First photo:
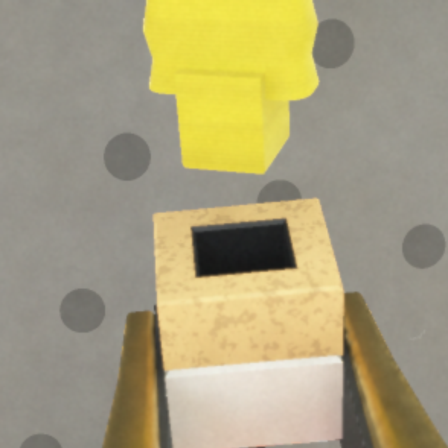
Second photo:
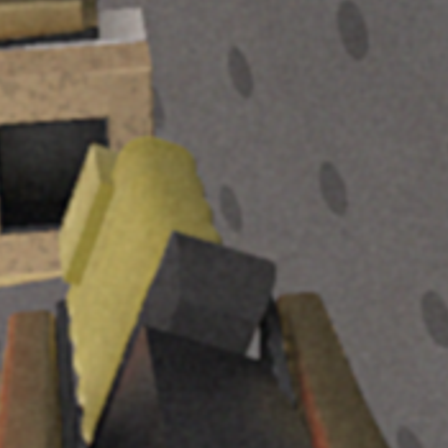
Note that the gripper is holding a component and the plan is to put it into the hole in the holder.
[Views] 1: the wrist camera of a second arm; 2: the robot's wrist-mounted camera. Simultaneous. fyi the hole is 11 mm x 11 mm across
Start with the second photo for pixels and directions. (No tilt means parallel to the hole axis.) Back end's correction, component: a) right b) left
b

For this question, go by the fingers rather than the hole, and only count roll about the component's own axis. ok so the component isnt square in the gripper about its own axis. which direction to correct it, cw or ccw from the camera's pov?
ccw

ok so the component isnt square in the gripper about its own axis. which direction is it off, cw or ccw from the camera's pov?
cw

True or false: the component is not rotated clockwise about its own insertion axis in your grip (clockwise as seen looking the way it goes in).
False

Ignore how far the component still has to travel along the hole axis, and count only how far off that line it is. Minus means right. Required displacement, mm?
7 mm

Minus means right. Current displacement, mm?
-7 mm

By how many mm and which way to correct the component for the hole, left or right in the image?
7 mm left

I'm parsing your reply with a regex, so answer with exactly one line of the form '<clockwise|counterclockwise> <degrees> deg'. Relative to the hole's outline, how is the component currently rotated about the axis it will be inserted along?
clockwise 23 deg

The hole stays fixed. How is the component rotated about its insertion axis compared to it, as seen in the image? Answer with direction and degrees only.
clockwise 23 degrees
